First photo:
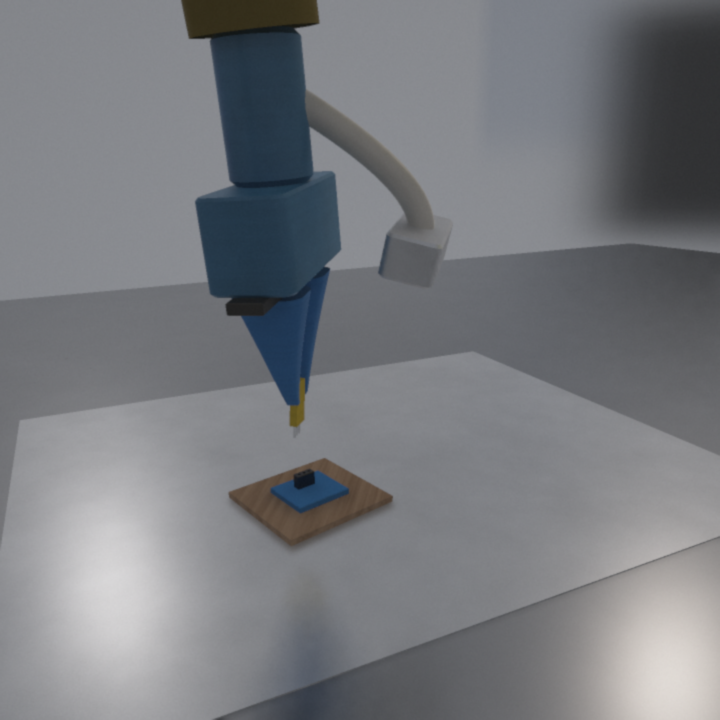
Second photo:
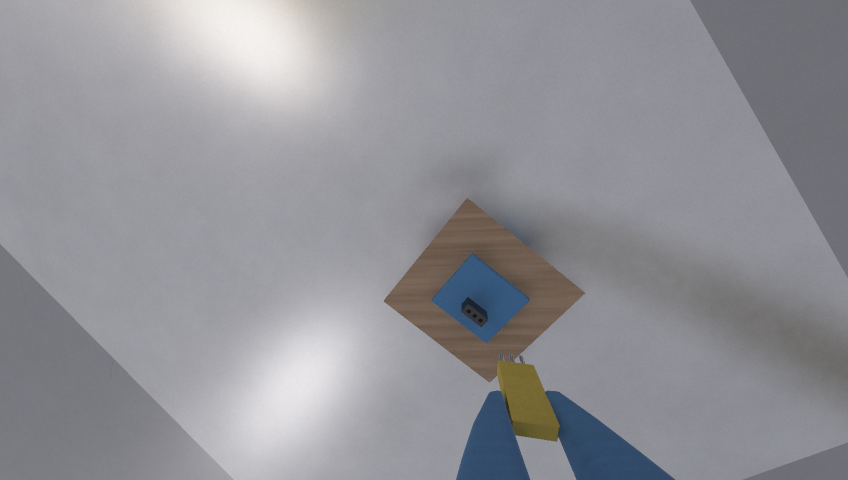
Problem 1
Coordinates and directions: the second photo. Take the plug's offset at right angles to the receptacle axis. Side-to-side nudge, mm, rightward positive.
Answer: -11.5 mm
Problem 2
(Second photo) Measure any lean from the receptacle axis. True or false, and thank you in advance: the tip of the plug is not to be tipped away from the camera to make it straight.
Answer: True
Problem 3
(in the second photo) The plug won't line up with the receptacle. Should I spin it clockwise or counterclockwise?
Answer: Spin it 34.3° clockwise.
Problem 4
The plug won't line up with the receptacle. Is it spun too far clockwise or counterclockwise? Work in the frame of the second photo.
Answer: It's spun 34.3° too far counterclockwise.
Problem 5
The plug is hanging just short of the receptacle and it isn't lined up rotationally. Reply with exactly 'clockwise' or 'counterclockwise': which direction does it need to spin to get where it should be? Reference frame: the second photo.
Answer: clockwise
